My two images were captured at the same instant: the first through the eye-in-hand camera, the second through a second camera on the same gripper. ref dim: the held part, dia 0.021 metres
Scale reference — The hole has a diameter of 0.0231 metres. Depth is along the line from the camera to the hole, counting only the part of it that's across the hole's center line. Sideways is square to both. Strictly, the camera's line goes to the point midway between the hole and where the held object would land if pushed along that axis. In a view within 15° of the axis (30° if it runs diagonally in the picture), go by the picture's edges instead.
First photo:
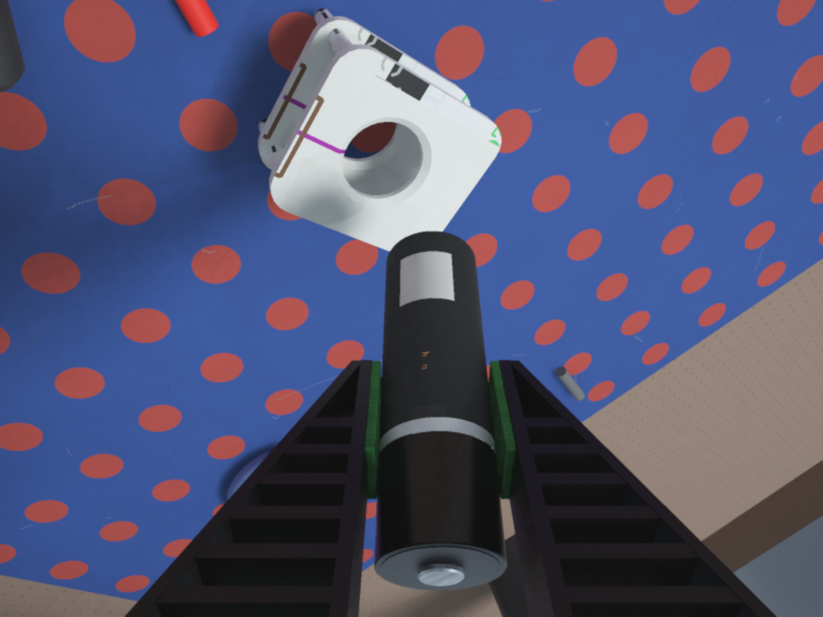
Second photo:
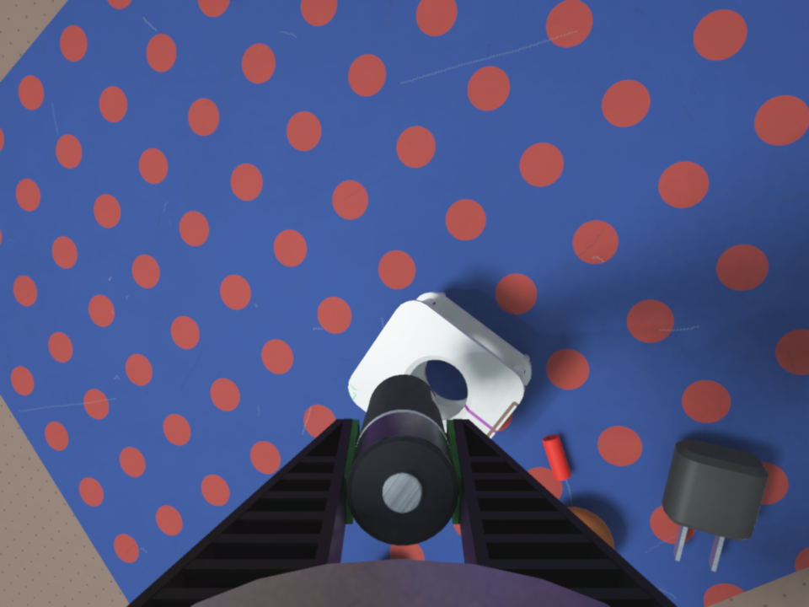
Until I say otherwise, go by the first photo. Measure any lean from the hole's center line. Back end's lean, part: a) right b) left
b
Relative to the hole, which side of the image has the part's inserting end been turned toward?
Right
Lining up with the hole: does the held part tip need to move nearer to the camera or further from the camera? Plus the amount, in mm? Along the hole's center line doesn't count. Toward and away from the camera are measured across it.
Nearer, 5.4 mm
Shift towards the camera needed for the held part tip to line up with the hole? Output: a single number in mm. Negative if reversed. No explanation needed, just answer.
5.4
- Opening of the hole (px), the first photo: (385, 164)
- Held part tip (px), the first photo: (430, 263)
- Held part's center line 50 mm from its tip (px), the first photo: (436, 455)
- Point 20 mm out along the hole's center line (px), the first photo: (407, 201)
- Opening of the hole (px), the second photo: (435, 391)
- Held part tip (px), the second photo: (403, 408)
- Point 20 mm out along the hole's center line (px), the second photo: (420, 408)
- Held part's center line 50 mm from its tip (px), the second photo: (402, 458)
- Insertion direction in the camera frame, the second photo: [0.31, -0.14, 0.94]
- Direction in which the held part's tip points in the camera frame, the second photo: [0.00, -0.04, 1.00]
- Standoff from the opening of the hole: 38.6 mm
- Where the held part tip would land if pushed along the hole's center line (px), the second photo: (436, 375)
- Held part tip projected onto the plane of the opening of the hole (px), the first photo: (385, 184)
